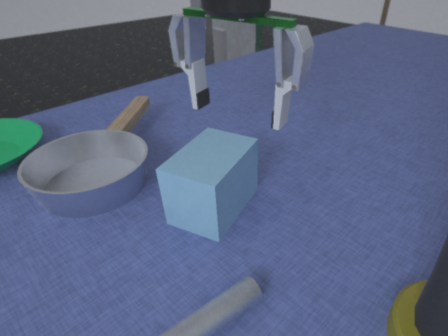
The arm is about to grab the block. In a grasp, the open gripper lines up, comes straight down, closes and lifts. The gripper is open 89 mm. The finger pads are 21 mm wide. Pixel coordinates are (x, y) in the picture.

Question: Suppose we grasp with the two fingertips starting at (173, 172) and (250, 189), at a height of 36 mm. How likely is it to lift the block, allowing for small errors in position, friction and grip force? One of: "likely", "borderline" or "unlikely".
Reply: likely
